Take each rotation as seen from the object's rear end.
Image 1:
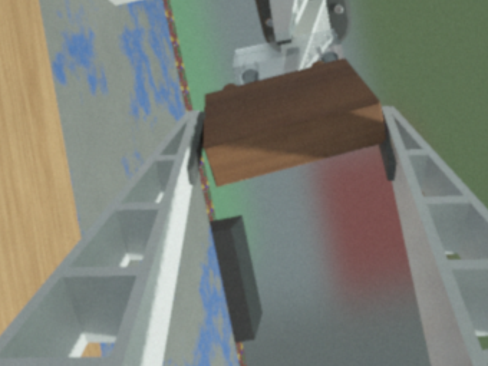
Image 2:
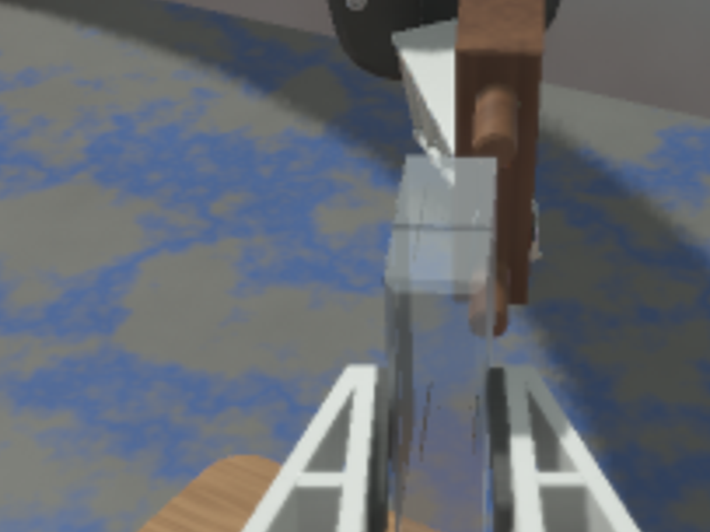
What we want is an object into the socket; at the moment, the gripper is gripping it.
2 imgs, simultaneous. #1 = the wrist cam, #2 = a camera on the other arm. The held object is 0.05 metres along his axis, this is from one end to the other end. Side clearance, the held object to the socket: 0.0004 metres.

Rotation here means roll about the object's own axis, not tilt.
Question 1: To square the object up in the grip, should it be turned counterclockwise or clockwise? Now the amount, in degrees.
11° clockwise
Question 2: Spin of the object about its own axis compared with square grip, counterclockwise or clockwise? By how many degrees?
11° counterclockwise
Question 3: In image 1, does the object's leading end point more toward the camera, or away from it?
away
